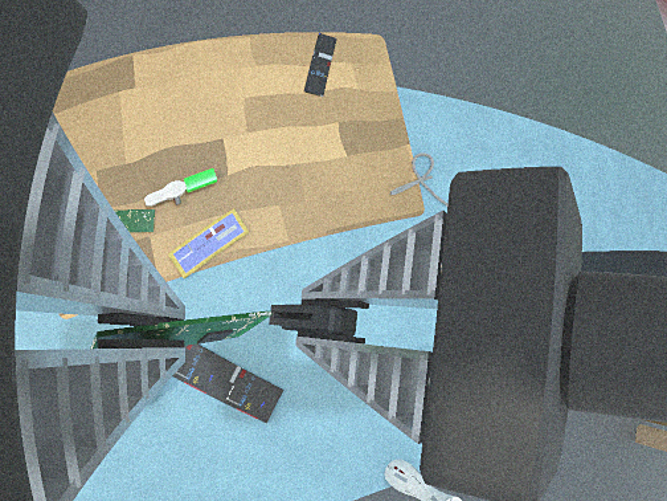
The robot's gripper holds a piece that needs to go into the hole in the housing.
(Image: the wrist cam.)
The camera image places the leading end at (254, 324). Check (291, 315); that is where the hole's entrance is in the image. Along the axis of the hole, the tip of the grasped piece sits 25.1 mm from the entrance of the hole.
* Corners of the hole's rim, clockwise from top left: (274, 311), (312, 313), (311, 320), (273, 317)
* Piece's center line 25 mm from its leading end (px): (193, 332)
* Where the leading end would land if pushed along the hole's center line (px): (304, 330)
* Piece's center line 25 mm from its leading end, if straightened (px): (193, 317)
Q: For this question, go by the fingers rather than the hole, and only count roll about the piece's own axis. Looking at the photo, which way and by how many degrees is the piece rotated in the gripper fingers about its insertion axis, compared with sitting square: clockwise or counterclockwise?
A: counterclockwise, 16.7°
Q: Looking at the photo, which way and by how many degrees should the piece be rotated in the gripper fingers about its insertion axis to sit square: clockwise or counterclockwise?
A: clockwise, 16.7°
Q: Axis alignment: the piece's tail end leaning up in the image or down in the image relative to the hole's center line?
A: Down
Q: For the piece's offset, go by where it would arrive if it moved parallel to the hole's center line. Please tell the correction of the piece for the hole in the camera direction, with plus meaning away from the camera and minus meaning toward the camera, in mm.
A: +9.4 mm
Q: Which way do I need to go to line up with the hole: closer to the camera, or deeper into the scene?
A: Deeper into the scene.
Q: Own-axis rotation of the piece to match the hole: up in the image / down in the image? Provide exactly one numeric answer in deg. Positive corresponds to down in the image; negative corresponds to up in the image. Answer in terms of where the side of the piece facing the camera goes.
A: 22.6
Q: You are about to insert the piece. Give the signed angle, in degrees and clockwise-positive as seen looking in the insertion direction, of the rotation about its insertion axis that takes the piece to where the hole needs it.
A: +22.6°
